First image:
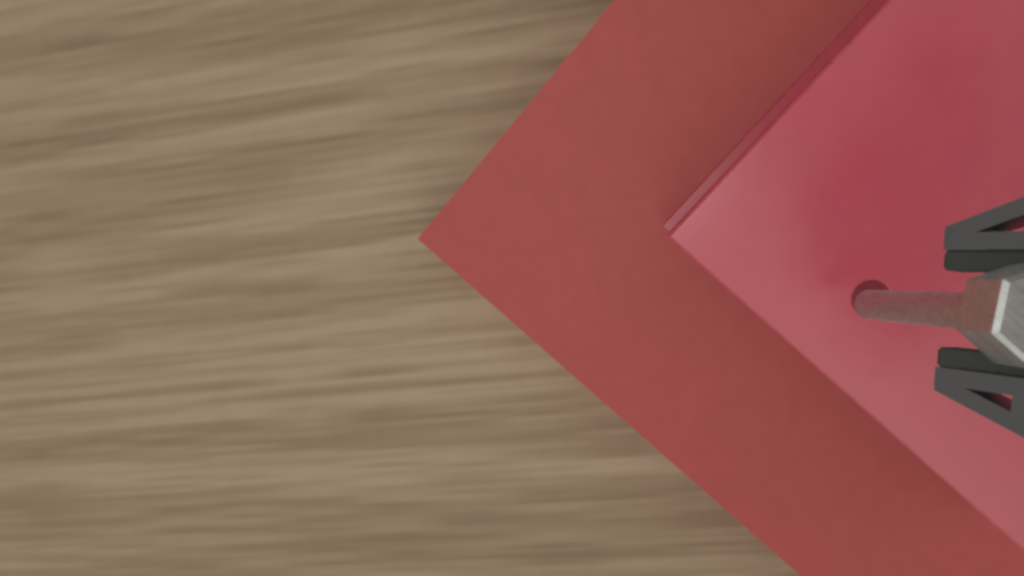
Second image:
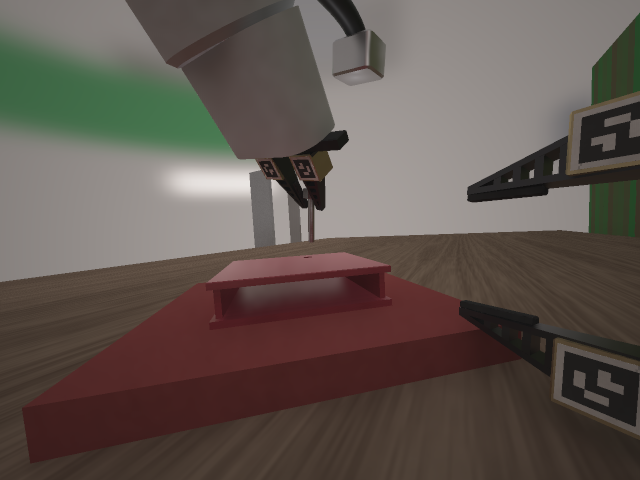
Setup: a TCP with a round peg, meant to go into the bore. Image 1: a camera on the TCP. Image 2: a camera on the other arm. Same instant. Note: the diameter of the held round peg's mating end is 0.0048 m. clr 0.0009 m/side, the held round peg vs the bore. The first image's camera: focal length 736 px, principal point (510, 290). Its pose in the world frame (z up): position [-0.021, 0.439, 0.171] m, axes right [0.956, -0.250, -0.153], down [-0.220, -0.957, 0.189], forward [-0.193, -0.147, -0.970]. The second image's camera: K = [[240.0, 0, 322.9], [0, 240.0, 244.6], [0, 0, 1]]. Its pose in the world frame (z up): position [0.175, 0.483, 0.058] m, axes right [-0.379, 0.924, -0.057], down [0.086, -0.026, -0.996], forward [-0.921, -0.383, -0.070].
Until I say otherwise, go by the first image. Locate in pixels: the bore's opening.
(871, 298)
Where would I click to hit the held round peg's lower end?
(869, 304)
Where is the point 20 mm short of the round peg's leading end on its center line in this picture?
(941, 309)
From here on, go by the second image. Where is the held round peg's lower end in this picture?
(311, 241)
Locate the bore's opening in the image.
(307, 257)
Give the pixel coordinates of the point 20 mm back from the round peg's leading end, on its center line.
(311, 215)
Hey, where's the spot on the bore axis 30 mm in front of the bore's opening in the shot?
(305, 217)
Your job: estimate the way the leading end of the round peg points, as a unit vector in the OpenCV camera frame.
[0.00, 0.96, 0.29]
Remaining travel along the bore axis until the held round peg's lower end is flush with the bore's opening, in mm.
11 mm
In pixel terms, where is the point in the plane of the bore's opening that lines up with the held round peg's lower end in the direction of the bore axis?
(312, 256)
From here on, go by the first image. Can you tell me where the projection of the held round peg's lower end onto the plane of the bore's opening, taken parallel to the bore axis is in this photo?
(848, 291)
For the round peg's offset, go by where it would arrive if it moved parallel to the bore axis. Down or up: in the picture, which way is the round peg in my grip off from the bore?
up
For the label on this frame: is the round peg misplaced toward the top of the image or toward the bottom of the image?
Top
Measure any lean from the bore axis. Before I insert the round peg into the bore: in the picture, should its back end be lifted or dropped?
Dropped
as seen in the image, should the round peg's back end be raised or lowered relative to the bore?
it should be lowered.
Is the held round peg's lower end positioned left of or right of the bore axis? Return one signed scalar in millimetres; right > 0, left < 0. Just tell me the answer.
-4
